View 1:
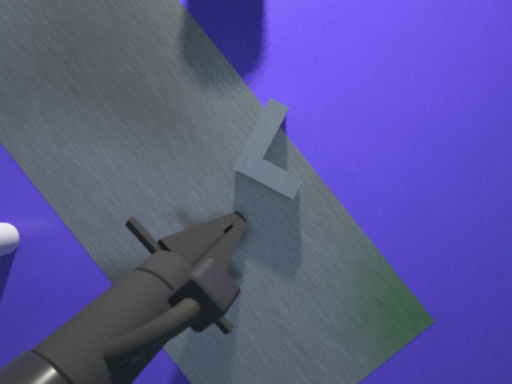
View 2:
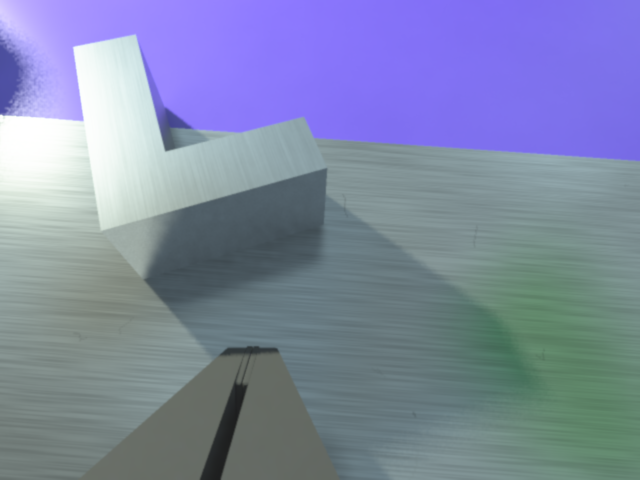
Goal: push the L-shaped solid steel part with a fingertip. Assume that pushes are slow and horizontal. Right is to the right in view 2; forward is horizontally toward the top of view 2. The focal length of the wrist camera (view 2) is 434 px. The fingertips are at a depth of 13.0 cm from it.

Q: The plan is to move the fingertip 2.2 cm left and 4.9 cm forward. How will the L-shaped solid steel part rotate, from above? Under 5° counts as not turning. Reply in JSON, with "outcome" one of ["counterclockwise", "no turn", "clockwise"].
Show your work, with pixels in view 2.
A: The push goes from [253, 372] to [201, 228].
In view 2, it goes mostly up.
The center of mass is at [179, 167]. Projected to the push's height, it's at [187, 185].
The push's line passes through the center of mass.
Pushing up, through the center of mass, slides it with almost no turn.
Answer: {"outcome": "no turn"}
